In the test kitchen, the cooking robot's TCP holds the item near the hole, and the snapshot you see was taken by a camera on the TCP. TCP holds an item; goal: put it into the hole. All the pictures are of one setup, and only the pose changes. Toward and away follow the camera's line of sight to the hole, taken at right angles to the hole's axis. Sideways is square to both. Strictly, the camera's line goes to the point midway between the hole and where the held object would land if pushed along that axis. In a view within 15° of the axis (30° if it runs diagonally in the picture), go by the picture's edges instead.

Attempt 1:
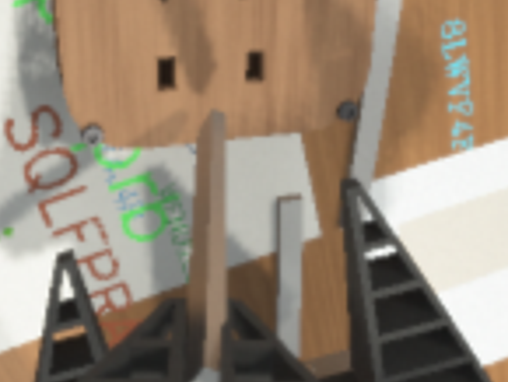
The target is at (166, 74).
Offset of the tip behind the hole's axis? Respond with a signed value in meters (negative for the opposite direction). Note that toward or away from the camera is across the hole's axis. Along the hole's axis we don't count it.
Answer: 0.0111

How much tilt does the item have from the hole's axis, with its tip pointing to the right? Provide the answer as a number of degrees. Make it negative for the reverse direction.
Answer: 15

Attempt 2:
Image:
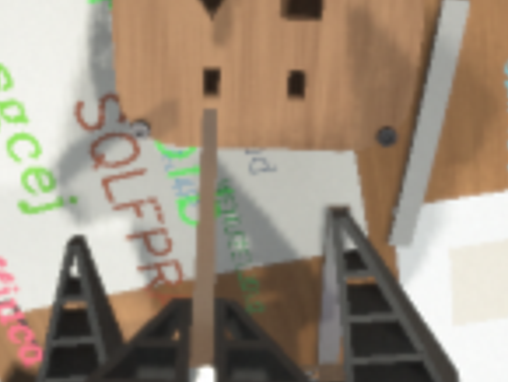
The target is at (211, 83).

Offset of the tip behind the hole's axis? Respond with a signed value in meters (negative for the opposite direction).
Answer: 0.0000

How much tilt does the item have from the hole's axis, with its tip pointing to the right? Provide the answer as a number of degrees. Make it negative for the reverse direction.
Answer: 0

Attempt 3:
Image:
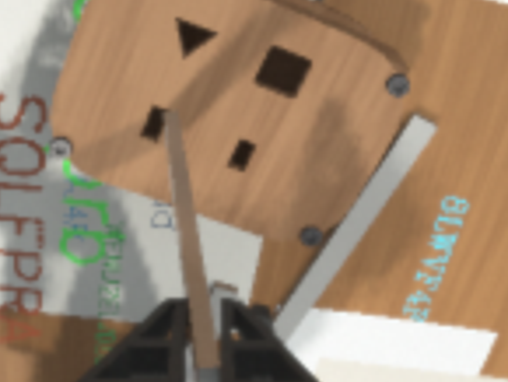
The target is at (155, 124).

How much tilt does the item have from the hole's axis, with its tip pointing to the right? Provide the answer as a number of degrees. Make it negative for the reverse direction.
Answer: -6

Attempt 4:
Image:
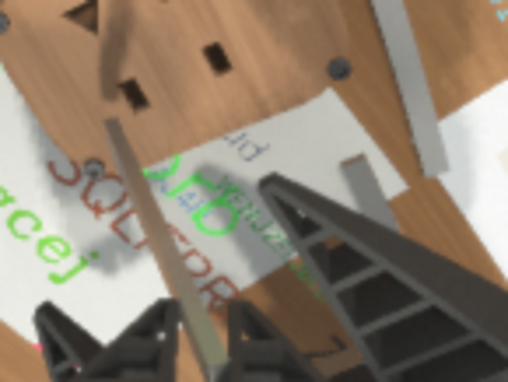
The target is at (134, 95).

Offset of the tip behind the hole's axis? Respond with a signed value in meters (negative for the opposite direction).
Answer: 0.0049

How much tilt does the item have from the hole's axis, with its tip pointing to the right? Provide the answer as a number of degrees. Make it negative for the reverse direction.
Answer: -17

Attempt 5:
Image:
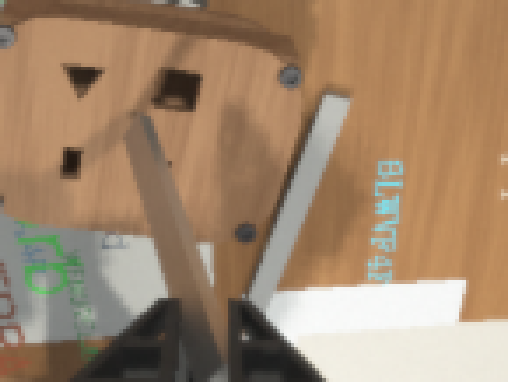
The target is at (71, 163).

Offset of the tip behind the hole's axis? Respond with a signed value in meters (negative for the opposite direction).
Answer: -0.0132

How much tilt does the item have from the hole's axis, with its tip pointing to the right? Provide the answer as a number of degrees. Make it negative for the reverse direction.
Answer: -8

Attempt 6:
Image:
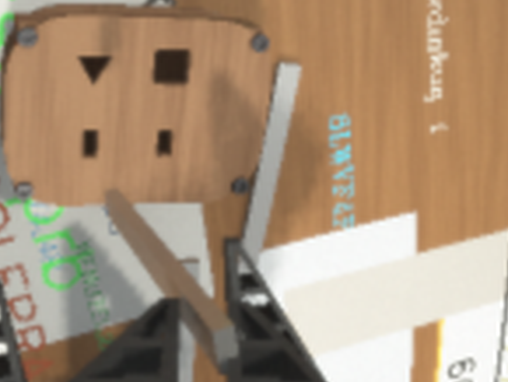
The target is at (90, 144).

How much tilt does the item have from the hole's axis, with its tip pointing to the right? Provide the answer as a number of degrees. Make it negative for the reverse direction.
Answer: -4

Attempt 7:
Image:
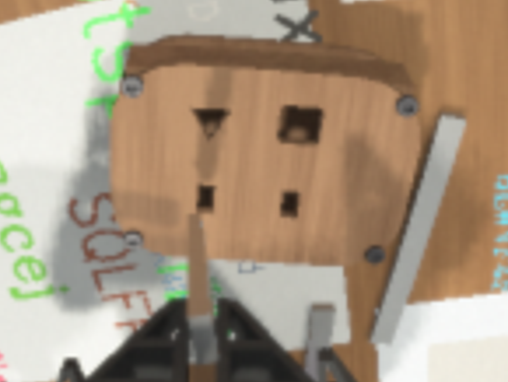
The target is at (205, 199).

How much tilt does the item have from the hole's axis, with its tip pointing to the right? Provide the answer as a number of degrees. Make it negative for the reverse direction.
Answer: -1
